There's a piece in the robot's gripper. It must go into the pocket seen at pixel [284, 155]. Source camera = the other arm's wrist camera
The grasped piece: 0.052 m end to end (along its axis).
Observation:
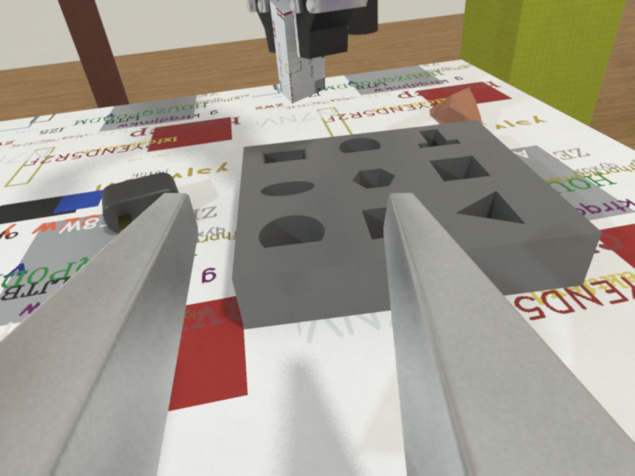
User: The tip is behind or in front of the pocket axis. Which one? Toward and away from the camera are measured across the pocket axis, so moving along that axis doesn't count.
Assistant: Behind

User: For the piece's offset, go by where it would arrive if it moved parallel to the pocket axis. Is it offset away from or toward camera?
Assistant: Away

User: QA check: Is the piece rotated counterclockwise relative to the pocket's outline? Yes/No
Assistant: Yes

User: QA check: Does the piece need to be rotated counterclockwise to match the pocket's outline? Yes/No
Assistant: No

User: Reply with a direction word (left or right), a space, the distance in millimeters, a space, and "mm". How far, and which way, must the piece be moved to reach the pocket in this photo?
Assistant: left 14.8 mm

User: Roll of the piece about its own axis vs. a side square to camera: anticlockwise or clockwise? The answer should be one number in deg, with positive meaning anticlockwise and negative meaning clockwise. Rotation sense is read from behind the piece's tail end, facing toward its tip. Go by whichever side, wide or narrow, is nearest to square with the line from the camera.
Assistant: 29.1

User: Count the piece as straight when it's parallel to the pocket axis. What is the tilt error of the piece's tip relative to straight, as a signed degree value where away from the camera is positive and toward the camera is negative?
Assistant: +21.0°

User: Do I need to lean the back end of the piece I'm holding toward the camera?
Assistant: No.

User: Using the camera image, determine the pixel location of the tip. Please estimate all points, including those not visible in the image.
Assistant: (302, 90)

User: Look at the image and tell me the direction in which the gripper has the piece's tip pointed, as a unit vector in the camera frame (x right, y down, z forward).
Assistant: [0.03, 0.55, 0.83]

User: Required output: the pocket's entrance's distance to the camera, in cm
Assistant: 26.1 cm

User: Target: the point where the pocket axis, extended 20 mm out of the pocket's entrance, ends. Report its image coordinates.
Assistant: (280, 122)

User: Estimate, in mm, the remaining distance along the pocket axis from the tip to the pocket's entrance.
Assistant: 30.6 mm

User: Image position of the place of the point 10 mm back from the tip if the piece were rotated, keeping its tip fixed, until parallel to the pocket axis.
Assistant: (301, 72)

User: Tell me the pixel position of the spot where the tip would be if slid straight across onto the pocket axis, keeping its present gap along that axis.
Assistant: (277, 103)

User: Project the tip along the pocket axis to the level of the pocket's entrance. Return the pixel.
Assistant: (307, 140)
